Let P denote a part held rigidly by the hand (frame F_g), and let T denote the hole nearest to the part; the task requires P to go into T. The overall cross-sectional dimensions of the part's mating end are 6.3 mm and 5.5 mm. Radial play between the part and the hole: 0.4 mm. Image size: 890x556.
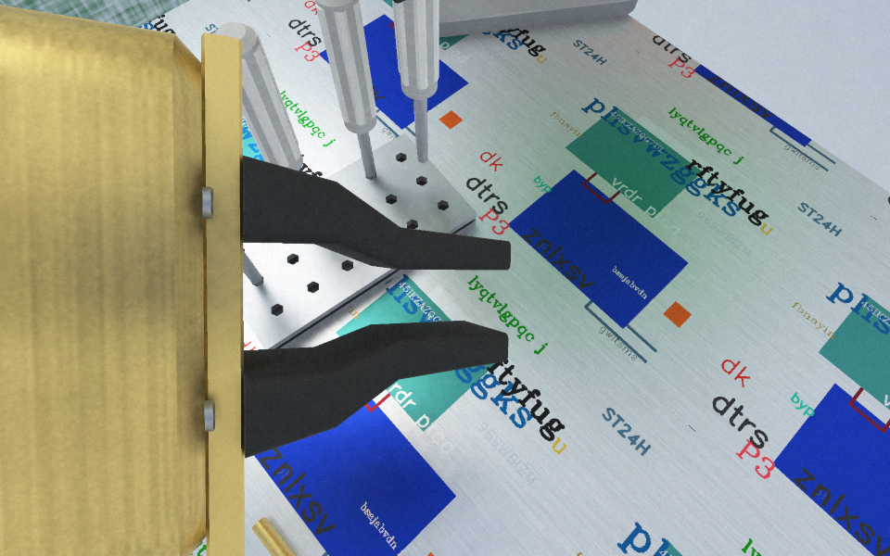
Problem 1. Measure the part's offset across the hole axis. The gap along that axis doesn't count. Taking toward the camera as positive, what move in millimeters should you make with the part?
-1 mm
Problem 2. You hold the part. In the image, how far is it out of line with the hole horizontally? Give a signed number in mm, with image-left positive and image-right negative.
-1 mm
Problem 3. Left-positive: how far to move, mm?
1 mm
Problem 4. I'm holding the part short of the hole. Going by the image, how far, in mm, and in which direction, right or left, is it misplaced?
1 mm, right
